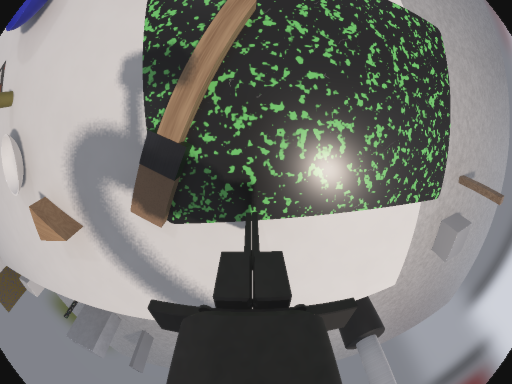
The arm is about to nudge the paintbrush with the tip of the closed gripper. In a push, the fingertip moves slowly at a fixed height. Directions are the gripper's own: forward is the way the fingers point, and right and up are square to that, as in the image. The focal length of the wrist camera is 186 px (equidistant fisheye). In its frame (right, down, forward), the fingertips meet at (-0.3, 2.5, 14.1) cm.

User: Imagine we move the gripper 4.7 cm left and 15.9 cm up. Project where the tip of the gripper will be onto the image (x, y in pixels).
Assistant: (185, 16)

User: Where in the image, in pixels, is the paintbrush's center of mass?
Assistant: (176, 121)

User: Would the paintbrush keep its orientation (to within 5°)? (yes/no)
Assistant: no
